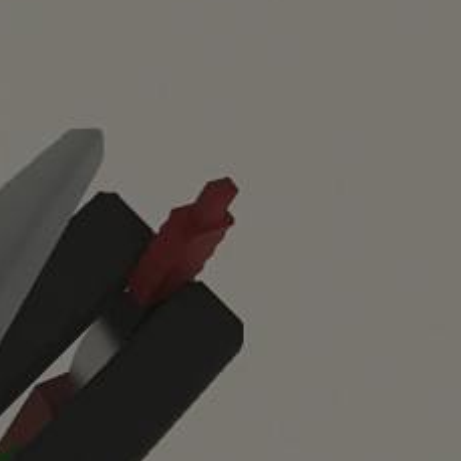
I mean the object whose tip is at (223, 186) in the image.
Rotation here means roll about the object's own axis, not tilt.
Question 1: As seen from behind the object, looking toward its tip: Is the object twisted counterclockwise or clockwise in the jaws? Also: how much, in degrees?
14° counterclockwise

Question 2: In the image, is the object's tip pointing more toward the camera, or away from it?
Toward
